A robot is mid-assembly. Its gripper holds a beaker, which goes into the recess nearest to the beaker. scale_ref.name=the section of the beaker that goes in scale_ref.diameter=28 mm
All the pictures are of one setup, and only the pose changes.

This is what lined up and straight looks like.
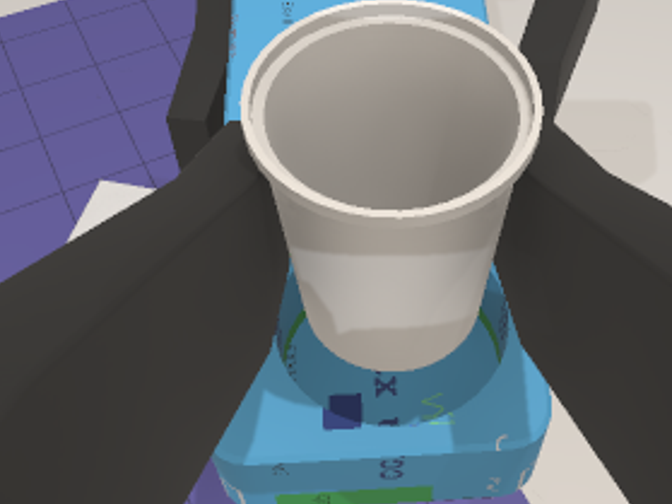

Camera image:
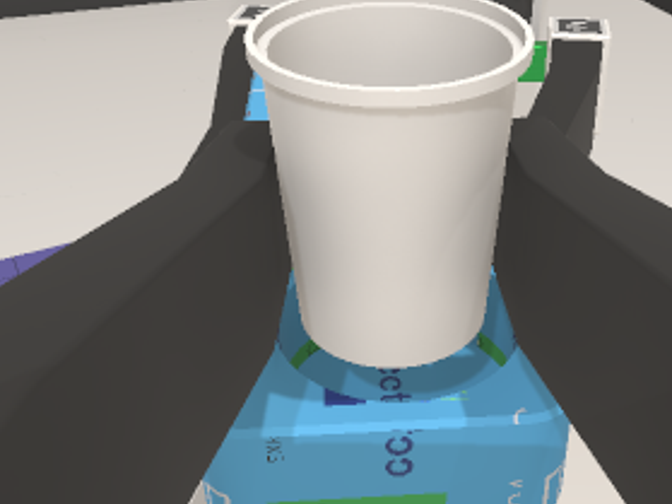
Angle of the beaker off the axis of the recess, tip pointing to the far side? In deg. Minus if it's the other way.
0

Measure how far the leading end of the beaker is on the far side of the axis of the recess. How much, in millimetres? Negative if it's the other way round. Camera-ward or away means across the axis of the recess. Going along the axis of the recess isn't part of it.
-3

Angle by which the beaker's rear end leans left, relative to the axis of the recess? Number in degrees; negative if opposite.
0
